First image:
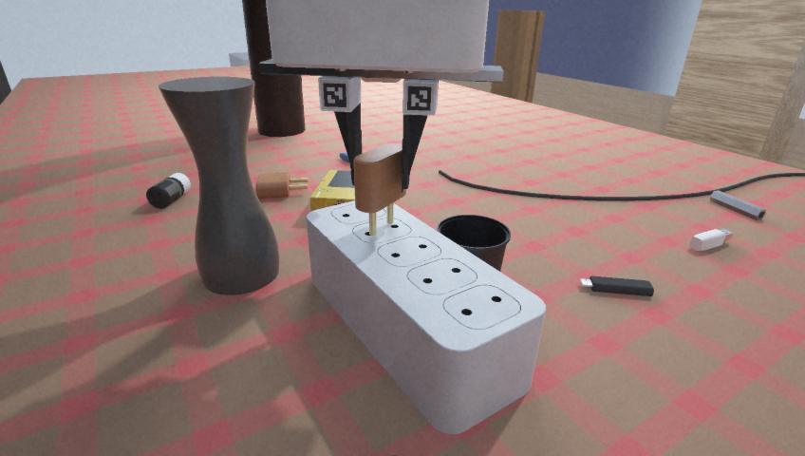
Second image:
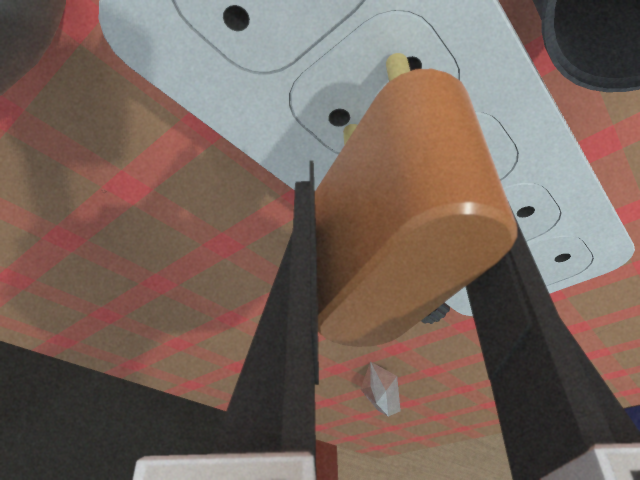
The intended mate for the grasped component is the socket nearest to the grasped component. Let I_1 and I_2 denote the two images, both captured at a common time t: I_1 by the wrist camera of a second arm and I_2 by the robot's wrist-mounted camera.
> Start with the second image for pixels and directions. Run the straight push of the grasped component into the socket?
Not yet. Twist the grasped component 24.0° clockwise, as seen from its tail end. Then push it straight in.
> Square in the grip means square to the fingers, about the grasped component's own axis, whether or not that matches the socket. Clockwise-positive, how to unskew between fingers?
-25.7°
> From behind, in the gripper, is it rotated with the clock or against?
with
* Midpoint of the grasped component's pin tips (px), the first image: x=381, y=228
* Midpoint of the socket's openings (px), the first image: x=381, y=229
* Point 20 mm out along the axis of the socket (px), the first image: x=381, y=200
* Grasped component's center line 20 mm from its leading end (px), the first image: x=381, y=199
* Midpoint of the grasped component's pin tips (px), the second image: x=372, y=98
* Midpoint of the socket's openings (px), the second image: x=372, y=93
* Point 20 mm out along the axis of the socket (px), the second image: x=382, y=155
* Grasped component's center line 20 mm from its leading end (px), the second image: x=382, y=161
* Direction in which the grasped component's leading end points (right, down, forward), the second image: [-0.02, -0.79, 0.61]
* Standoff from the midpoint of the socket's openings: 1.2 mm
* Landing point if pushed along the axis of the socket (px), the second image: x=372, y=94
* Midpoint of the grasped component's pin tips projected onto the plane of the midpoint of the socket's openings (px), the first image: x=381, y=230
